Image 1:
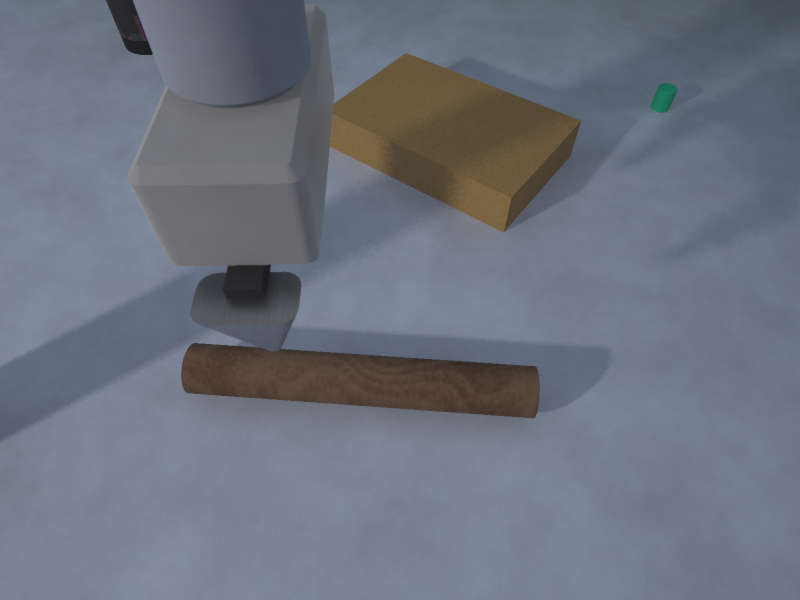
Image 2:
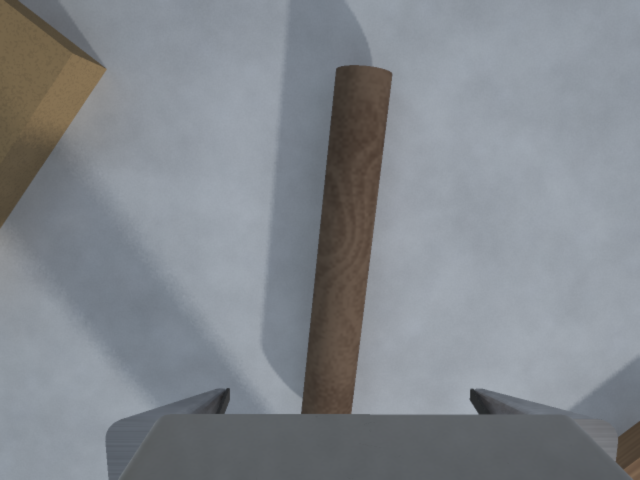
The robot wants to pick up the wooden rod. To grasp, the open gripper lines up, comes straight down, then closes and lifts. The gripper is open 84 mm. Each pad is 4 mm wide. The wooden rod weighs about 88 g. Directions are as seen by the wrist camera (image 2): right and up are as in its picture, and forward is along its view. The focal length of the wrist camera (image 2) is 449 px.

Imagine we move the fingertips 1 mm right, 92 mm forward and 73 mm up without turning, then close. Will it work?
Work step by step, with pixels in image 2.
Open fingertips: [265, 205] and [416, 205]
Their height above the table: 17 mm
Way in: clear.
The fingers overlap it by 13 mm from their tips.
Width at the pads: 29 mm
Once gripped, the pads press on it about 10° from head-on.
Weight: about 88 g
Center of mass: [343, 258], 31 mm horizontally from the middle of where it's gripped
The pads can hold that.
Answer: Yes.

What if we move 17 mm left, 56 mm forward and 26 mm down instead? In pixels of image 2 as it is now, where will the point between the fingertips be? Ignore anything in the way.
[305, 408]

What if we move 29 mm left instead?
[265, 393]

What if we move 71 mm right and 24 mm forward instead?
[520, 373]

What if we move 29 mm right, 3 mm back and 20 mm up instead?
[435, 339]

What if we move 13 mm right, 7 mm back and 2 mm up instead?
[388, 397]

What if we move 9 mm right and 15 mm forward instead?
[370, 380]
